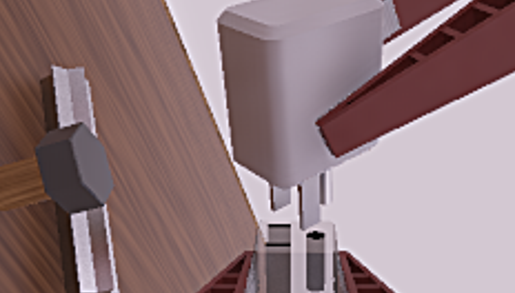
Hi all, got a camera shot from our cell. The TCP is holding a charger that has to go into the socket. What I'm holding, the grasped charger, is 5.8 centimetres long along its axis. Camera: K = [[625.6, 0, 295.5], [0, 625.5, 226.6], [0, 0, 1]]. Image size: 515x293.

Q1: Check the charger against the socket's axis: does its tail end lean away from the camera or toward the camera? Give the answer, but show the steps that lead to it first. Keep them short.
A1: If it were straight, the charger would be seen about 67° from end-on
It's seen about 56° from end-on
Its tail end leans 67 - 56 = 11° toward the camera, so its leading end points away from the camera
Answer: Toward
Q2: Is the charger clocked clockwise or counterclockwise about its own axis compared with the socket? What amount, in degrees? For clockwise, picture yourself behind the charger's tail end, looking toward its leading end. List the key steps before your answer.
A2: Across its leading end, its midline runs from (287, 221) to (330, 198)
Matched to the socket, that would run from (280, 210) to (337, 208)
So it's rolled about 40° counterclockwise
Answer: 40° counterclockwise
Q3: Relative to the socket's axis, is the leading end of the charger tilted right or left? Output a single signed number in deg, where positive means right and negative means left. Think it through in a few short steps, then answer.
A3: Leading end at (309, 209)
50 mm back along its center line: (302, 37)
If it were straight, that would be at (310, 27)
The difference has a component of 8.4 px left
At about 4.06 px/mm, that's 8.4 / 4.06 = 2.1 mm
Its tail end leans asin(2.1 / 50) = 2° that way, so its leading end points right
Answer: 2
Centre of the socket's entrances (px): (296, 235)
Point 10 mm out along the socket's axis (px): (296, 203)
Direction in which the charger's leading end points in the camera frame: [0.04, 0.81, 0.58]
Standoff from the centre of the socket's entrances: 8.2 mm
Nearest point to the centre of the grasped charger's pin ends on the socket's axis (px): (296, 209)
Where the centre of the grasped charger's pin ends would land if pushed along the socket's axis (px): (308, 235)
